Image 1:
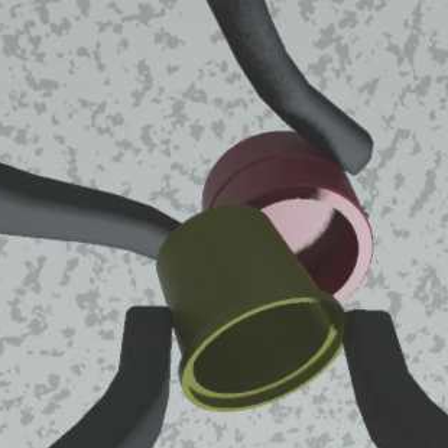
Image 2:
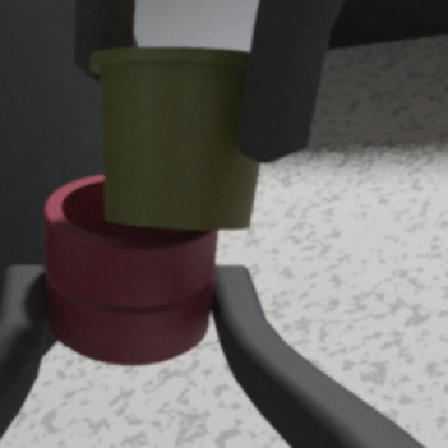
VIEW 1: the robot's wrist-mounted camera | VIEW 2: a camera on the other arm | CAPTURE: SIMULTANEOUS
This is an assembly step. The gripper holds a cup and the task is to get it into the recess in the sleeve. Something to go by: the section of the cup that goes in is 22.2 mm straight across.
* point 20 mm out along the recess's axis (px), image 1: (313, 320)
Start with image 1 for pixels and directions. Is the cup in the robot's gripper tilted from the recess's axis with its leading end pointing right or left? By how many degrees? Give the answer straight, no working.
10 deg left
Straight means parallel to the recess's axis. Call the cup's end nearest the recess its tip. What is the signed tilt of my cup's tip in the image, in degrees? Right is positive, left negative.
-10°
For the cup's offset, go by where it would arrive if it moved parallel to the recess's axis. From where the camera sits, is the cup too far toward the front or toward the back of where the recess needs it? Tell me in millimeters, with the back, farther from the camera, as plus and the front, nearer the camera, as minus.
-8.5 mm
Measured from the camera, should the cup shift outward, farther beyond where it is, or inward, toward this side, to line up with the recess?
Outward
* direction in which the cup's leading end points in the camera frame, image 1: [-0.34, -0.75, 0.56]
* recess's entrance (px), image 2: (131, 207)
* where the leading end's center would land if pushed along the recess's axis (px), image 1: (212, 238)
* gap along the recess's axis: 0.0043 m
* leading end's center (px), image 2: (176, 223)
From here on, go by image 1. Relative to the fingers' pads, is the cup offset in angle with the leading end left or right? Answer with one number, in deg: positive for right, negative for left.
-20
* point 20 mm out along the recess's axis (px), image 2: (136, 94)
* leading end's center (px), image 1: (215, 250)
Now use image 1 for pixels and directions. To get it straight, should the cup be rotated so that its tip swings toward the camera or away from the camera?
Away from the camera
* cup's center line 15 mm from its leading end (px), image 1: (245, 314)
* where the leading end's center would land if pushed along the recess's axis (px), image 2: (175, 247)
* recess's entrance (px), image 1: (293, 257)
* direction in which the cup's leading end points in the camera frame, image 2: [-0.05, 0.99, 0.13]
